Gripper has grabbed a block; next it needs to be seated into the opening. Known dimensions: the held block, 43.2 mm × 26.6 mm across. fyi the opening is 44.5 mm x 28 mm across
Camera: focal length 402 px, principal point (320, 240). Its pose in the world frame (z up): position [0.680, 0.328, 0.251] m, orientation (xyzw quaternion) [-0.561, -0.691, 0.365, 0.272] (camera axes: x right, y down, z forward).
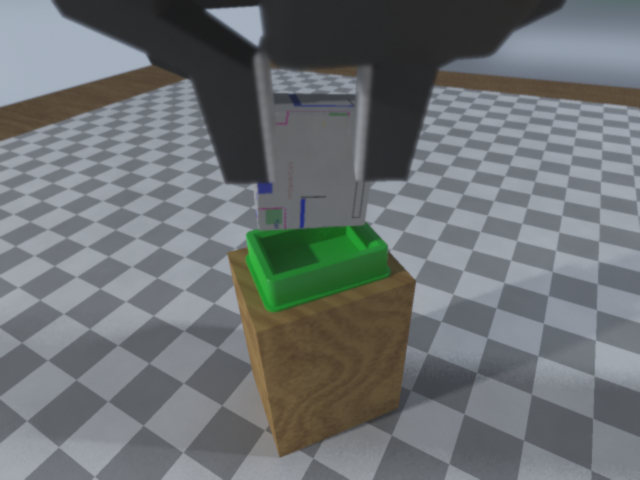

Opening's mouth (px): (314, 239)
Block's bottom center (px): (307, 212)
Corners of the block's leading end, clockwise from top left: (256, 200), (346, 197), (361, 225), (260, 230)
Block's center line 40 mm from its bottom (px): (311, 119)
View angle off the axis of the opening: 54 degrees
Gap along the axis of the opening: 13.8 mm
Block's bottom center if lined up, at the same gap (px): (313, 212)
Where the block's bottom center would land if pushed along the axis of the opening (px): (308, 238)

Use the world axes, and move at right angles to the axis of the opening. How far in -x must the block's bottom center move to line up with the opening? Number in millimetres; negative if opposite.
+0.2

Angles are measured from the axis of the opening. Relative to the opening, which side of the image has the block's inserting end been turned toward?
Left

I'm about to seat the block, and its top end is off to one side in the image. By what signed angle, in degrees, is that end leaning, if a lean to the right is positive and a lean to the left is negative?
6°

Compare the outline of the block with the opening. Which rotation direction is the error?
Clockwise

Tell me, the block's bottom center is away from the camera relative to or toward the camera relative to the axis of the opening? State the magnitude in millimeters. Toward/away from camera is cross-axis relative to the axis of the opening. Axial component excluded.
Away, 0.5 mm

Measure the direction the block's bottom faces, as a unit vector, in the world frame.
[0.06, -0.09, -0.99]

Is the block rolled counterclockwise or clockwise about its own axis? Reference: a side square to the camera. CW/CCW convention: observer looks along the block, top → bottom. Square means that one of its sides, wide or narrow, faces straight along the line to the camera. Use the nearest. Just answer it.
Counterclockwise

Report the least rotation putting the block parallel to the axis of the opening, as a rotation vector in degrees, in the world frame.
[5, 3, 0]

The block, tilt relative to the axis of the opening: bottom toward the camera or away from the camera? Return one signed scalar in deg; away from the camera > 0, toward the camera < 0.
-2

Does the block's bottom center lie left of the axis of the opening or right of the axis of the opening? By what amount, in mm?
Left, 2.7 mm
